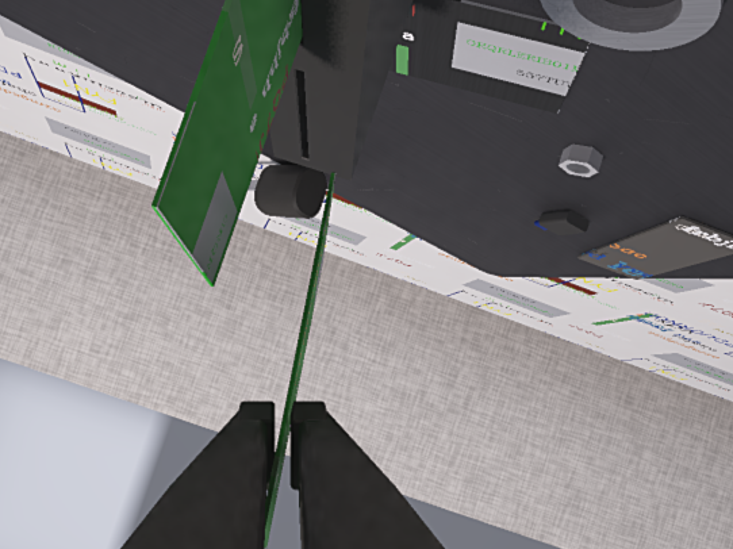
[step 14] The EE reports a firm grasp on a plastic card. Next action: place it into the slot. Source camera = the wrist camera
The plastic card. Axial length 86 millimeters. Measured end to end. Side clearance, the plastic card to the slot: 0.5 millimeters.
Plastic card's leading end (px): x=326, y=225
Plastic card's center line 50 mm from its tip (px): x=282, y=446
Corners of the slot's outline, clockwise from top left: x=295, y=70, x=303, y=73, x=308, y=159, x=302, y=157
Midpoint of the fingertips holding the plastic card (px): x=282, y=433
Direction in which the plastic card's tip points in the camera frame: [0.19, -0.96, 0.21]
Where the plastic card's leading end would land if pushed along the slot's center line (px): x=365, y=111
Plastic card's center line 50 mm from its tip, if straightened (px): x=252, y=439
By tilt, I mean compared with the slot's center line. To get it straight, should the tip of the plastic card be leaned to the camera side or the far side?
Lean it 8.1° to the camera side.
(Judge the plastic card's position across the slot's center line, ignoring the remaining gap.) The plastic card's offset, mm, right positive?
13.2 mm
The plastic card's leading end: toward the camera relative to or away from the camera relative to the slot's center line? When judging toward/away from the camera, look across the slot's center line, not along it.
Toward
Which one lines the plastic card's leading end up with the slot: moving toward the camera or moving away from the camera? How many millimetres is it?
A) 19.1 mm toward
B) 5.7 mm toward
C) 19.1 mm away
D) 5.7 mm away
C
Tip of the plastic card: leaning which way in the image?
Left
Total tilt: 10.7 degrees
